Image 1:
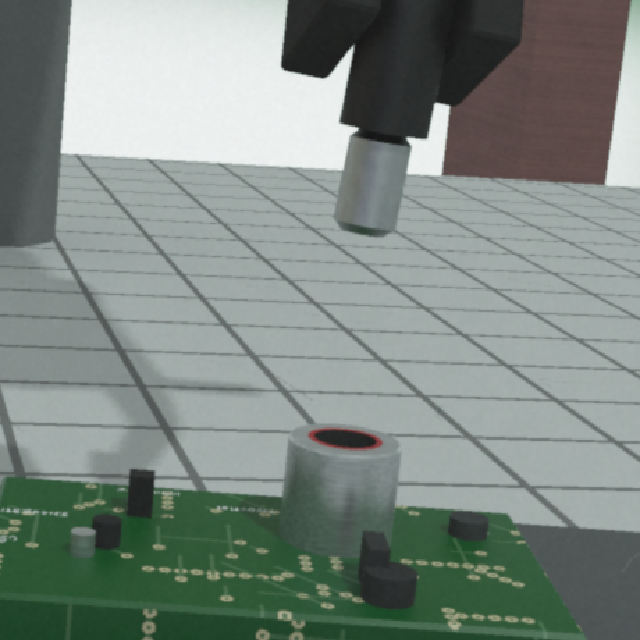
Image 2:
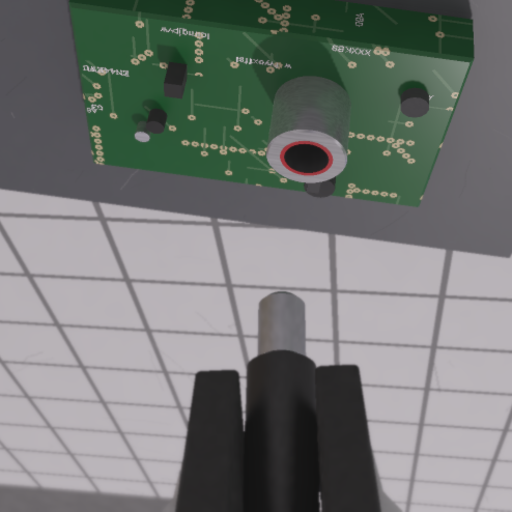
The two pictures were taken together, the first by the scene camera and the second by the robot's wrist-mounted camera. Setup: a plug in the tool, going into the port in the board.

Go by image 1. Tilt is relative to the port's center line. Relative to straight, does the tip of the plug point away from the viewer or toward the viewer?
toward
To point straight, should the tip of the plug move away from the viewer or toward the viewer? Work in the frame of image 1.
away
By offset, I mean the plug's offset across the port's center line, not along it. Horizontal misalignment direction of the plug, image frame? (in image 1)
left
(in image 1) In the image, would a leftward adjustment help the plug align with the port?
No
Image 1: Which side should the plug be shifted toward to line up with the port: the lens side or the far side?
the far side
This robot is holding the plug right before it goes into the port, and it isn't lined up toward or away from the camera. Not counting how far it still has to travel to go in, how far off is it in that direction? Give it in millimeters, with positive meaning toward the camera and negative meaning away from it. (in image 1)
+4.6 mm
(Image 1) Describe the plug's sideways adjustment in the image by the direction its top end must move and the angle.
Left, 5°
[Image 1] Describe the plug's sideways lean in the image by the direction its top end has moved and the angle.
Right, 5°
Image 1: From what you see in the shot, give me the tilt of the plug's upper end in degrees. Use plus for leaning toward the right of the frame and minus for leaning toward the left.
5°
